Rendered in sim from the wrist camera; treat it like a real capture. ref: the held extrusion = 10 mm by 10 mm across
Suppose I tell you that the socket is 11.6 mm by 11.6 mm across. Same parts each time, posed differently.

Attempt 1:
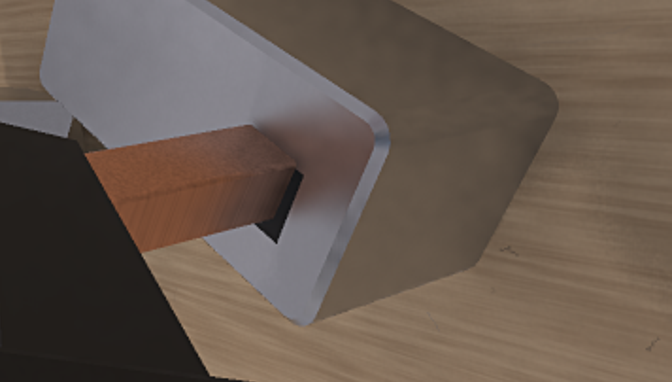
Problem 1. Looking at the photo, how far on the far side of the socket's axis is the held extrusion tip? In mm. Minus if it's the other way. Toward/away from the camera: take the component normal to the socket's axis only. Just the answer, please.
-0.9
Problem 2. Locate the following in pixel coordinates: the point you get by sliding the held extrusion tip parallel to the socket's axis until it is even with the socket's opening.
(262, 170)

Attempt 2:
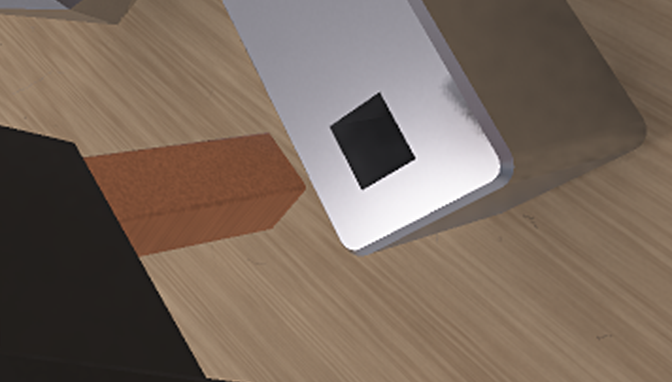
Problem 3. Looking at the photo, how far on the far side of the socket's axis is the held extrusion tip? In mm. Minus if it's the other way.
-2.9
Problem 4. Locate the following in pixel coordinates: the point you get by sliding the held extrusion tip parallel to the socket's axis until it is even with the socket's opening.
(390, 154)

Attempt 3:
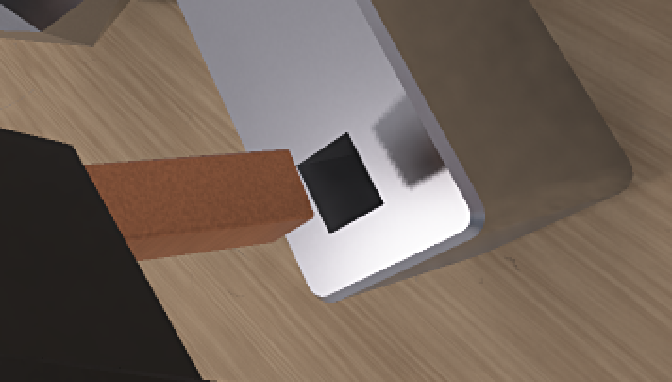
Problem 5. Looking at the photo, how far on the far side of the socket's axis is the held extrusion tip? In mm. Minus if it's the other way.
-3.8
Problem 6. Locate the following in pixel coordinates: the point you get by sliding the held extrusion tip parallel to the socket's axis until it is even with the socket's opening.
(358, 178)

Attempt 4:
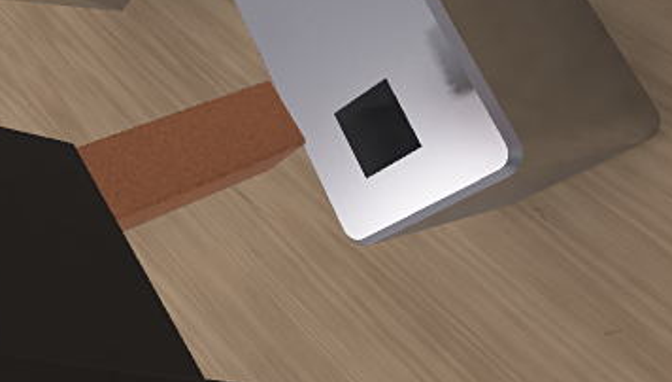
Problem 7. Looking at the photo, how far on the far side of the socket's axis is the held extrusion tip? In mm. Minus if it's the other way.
-1.5
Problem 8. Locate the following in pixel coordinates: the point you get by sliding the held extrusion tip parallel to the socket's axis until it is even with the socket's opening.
(380, 108)

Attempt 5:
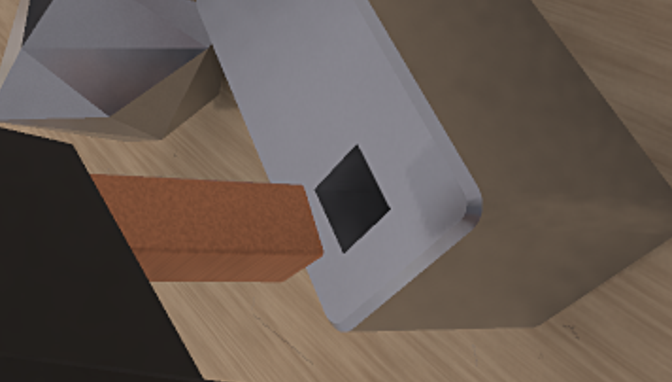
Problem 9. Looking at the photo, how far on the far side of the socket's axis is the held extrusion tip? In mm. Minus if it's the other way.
-7.7
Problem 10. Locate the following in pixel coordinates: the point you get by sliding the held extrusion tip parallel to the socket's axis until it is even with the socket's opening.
(389, 236)

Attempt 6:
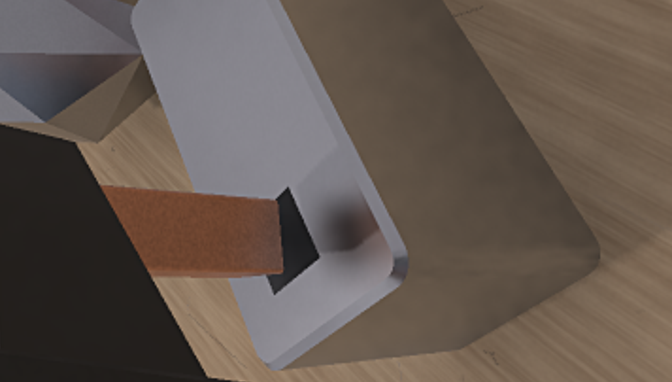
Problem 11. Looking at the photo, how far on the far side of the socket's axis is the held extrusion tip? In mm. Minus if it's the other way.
-4.1
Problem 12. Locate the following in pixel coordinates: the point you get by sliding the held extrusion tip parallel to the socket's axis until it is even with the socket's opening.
(300, 238)

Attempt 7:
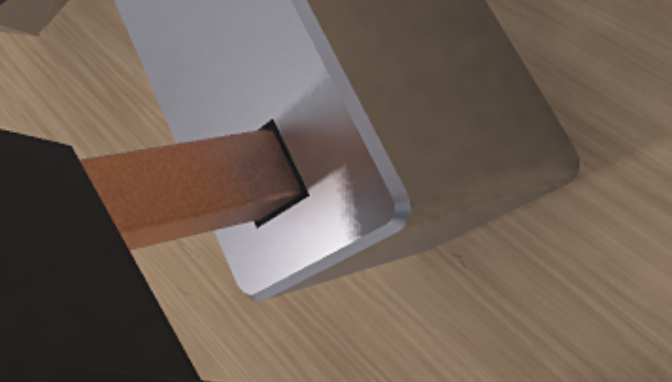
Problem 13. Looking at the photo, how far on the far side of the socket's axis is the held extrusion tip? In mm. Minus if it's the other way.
0.0
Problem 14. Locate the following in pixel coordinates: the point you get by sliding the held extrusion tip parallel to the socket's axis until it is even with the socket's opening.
(264, 174)

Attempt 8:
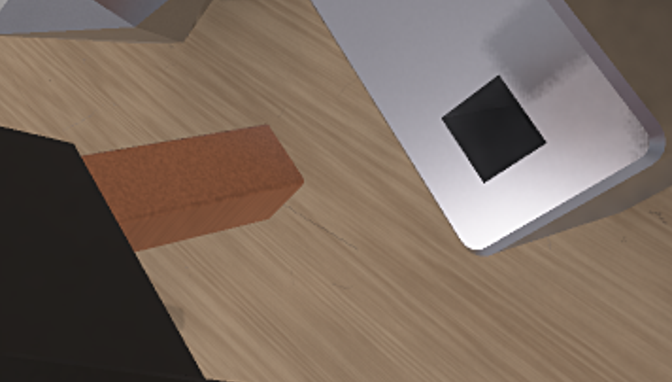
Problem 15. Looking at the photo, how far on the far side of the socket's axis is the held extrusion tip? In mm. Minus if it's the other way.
12.8
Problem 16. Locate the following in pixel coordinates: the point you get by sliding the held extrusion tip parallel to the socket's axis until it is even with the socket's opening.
(416, 142)
